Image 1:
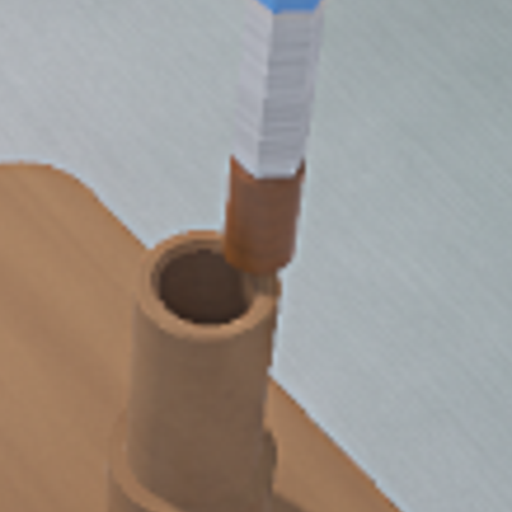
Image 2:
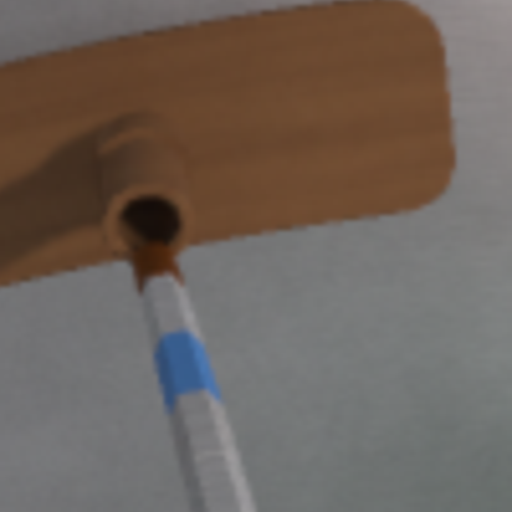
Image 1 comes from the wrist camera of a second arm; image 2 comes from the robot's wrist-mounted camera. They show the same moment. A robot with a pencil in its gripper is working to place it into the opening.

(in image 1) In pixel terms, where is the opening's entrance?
(208, 282)
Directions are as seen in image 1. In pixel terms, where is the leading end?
(257, 256)
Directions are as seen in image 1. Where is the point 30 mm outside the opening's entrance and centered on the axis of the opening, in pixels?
(228, 66)
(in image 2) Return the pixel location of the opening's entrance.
(147, 226)
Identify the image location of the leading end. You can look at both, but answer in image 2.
(153, 259)
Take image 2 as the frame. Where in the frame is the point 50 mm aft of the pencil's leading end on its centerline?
(194, 407)
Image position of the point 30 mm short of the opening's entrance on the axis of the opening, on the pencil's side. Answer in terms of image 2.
(153, 294)
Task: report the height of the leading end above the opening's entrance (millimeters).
0 mm
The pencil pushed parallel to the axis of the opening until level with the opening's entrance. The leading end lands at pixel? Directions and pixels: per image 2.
(153, 259)
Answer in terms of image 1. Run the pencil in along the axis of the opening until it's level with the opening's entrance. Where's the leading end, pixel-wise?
(257, 258)
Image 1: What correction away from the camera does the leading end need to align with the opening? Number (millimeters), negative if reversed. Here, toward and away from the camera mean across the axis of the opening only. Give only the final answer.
-4
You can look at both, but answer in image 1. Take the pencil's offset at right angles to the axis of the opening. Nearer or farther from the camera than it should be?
farther
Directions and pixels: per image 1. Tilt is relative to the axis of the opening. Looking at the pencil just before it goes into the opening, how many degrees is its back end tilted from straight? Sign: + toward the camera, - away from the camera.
-5°
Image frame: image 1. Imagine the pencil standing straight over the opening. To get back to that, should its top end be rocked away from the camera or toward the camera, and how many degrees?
Toward the camera, 5 degrees.
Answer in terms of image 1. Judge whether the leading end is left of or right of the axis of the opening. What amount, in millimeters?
right, 5 mm
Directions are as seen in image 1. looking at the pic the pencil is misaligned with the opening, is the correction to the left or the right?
to the left
